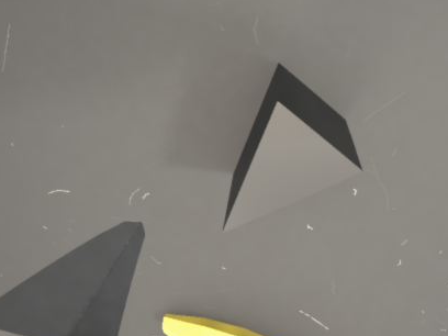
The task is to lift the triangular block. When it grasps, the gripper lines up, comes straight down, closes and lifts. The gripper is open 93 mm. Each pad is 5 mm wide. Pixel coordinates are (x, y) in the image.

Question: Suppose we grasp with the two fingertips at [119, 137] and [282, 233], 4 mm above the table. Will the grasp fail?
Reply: Yes.
